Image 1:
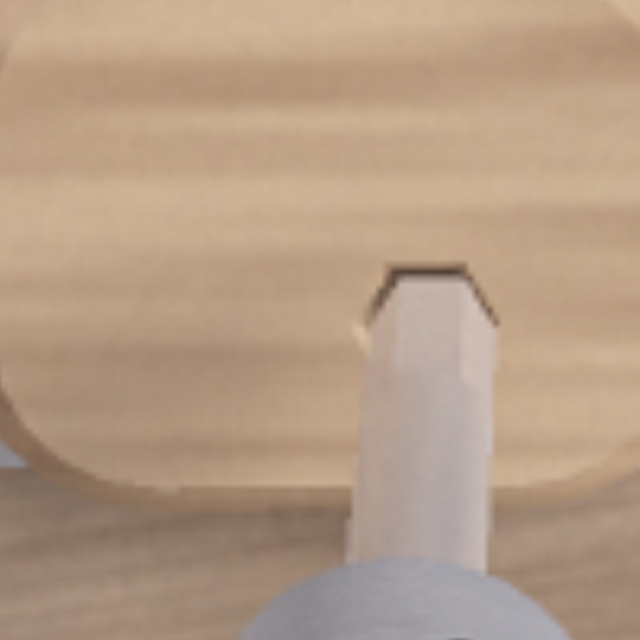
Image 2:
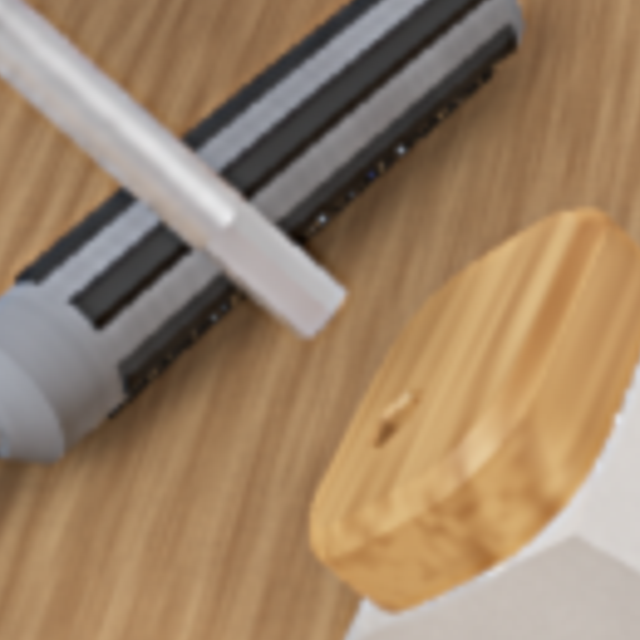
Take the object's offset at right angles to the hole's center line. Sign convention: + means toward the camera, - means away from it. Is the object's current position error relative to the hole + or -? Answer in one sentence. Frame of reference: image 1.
The error is +.
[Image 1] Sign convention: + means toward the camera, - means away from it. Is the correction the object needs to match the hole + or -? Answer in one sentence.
The correction is -.
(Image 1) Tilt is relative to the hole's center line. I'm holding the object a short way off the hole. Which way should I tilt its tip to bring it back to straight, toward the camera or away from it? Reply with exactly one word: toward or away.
away
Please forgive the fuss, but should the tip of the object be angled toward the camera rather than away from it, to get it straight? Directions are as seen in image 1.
No
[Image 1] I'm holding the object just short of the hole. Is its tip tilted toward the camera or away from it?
Toward the camera.
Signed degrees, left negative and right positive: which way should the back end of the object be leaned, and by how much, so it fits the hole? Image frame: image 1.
+2°
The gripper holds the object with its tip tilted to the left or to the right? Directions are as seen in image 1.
The tip is tilted to the right.
